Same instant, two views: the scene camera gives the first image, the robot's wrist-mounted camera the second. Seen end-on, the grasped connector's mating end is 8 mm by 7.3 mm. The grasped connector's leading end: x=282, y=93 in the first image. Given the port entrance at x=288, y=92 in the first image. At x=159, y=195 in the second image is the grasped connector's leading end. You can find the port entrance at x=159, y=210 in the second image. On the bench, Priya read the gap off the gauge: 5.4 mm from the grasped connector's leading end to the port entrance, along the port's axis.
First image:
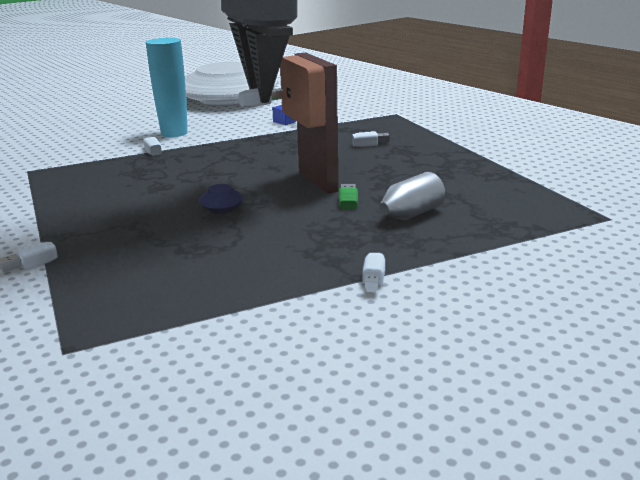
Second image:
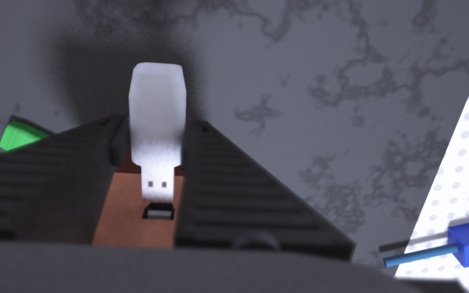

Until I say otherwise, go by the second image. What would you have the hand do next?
It's lined up and straight, so push it straight in.

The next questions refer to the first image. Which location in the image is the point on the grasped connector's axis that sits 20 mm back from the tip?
x=259, y=97

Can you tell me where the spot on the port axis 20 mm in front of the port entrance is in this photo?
x=265, y=96

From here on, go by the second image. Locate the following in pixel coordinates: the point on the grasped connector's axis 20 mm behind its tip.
x=158, y=128

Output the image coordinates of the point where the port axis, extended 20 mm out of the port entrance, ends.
x=159, y=147

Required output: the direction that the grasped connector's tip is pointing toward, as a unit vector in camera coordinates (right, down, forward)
[-0.08, 0.90, 0.44]

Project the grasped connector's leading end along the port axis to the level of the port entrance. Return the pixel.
x=159, y=211

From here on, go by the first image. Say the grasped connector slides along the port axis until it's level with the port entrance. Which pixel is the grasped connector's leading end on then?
x=288, y=92

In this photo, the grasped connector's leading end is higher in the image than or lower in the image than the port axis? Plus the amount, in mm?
0.2 mm higher
